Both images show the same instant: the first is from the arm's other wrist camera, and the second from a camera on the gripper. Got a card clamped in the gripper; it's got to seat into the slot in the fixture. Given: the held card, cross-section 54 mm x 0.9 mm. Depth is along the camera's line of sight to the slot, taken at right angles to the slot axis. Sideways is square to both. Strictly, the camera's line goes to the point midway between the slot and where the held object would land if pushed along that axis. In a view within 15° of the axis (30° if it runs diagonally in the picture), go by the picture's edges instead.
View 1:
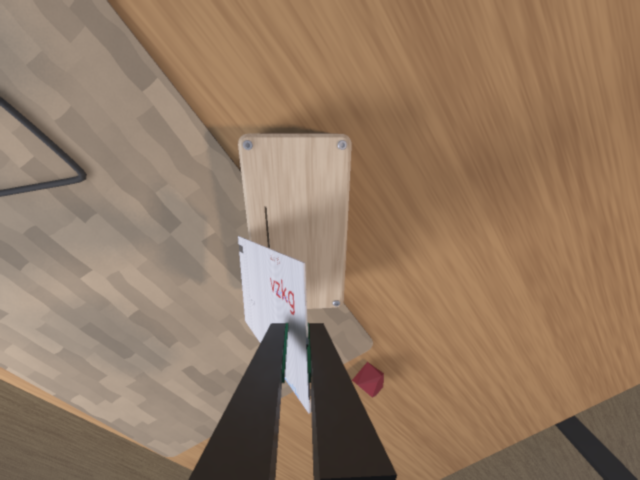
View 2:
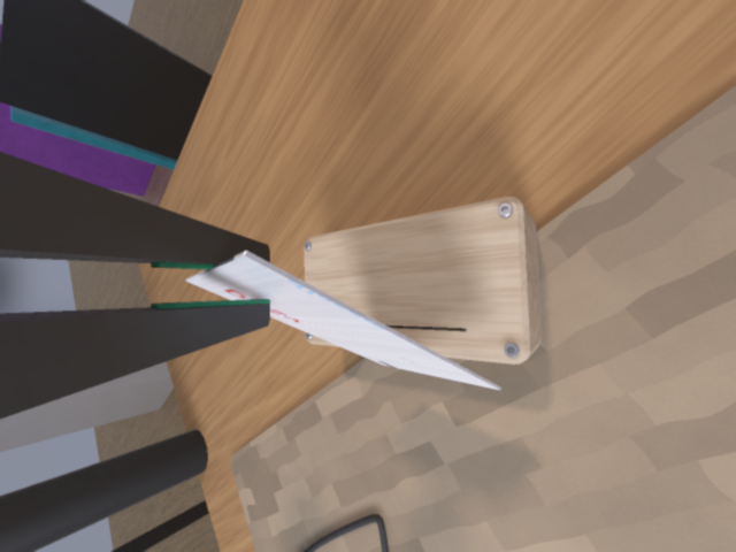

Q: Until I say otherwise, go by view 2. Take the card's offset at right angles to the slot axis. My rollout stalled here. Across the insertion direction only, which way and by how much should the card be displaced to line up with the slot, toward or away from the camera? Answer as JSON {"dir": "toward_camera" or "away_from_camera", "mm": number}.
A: {"dir": "away_from_camera", "mm": 9.3}
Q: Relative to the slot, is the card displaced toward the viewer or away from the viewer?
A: Toward the viewer
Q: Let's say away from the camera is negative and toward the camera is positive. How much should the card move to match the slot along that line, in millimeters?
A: -9.3 mm
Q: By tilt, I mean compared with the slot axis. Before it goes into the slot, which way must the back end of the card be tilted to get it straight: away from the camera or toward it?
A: The back end must be tilted 4.1° toward the camera.
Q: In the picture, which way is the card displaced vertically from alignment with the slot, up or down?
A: Down
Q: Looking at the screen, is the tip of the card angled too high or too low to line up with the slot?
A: Too low
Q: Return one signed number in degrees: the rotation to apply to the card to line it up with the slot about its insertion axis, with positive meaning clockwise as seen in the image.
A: -2.6
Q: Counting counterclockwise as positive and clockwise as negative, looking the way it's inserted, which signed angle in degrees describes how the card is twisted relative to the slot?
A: -2.6°
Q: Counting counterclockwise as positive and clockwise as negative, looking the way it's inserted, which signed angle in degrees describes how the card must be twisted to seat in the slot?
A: 2.6°
